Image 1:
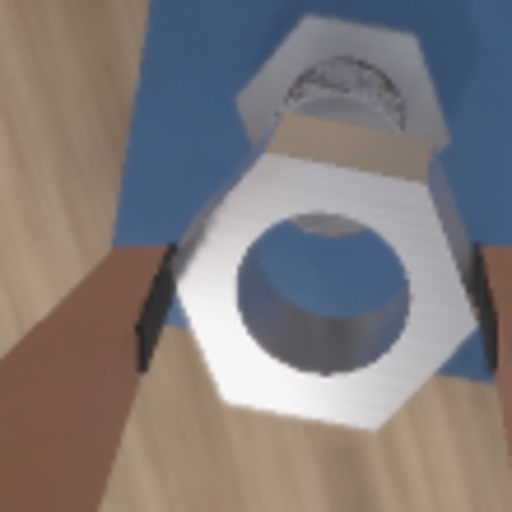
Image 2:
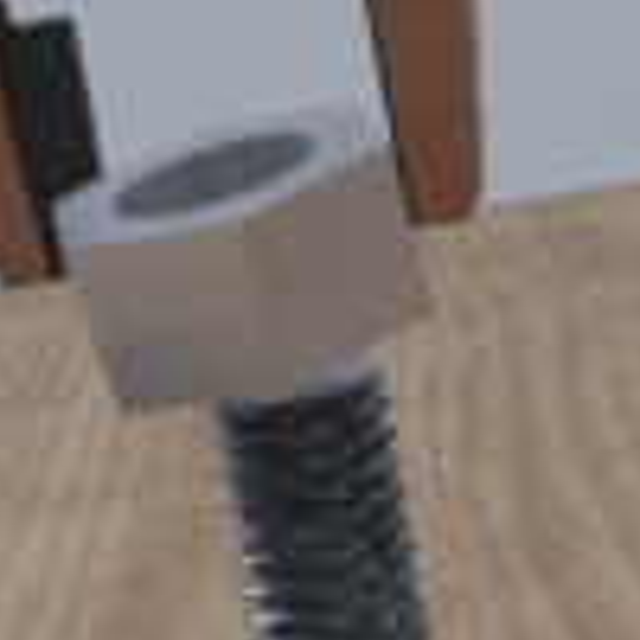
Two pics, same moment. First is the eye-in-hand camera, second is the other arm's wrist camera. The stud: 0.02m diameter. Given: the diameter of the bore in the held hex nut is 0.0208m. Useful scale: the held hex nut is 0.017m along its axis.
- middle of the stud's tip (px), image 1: (334, 165)
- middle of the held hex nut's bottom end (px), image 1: (337, 243)
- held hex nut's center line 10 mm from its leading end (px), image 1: (328, 273)
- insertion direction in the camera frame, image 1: [0.00, -0.18, 0.98]
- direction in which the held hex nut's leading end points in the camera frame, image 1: [0.08, -0.35, 0.93]
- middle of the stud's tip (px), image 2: (293, 370)
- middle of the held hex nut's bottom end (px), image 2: (266, 335)
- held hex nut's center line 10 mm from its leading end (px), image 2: (236, 241)
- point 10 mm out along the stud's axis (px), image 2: (276, 276)
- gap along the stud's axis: 5.7 mm
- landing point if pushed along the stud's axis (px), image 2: (276, 391)
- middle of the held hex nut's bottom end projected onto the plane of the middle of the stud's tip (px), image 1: (338, 235)
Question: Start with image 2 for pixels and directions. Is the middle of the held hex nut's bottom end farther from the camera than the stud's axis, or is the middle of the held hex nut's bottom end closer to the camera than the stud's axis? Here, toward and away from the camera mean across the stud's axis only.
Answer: closer
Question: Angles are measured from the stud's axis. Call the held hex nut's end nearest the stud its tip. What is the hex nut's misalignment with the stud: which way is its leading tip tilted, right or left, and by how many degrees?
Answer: Right, 7.5 degrees
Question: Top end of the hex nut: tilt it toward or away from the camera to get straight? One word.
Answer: away
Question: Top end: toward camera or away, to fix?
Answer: away
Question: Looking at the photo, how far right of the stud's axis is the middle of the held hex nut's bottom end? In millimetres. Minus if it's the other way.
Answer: -2.1
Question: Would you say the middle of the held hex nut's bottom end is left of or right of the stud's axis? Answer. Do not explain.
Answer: left
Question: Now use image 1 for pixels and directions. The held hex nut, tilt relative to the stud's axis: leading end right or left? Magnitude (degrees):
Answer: 4.8° right
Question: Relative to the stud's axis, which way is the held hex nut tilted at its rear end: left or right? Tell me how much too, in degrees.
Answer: 4.8° left
